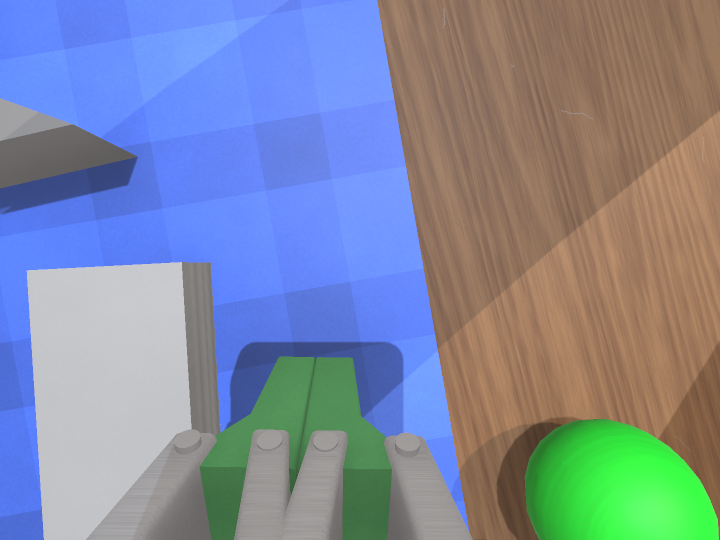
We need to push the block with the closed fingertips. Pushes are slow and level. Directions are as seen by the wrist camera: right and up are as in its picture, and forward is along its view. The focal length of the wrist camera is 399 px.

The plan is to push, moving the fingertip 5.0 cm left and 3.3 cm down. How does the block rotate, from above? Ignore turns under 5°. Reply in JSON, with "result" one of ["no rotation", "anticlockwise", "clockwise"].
{"result": "clockwise"}

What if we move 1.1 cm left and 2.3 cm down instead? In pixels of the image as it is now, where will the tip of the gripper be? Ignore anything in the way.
(277, 474)
